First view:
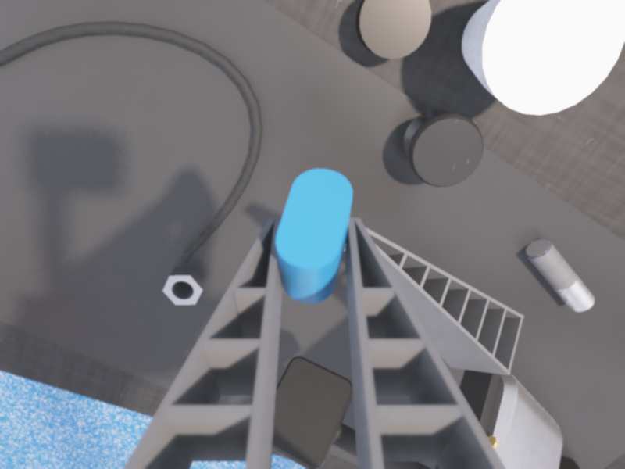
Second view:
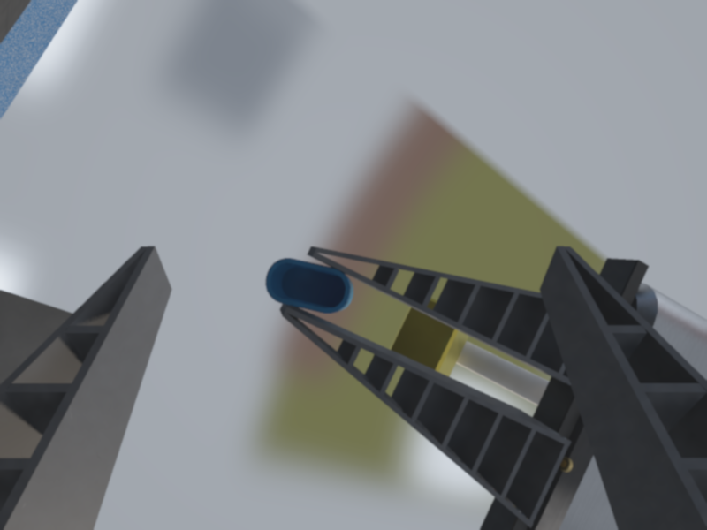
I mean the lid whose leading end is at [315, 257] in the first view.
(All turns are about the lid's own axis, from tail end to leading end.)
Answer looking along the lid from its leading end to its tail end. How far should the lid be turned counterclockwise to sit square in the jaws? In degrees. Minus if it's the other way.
-13.4
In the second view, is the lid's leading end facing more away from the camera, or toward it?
Toward
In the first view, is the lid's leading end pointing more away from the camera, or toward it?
Away
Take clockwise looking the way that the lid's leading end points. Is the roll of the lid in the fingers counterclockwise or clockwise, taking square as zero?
Clockwise
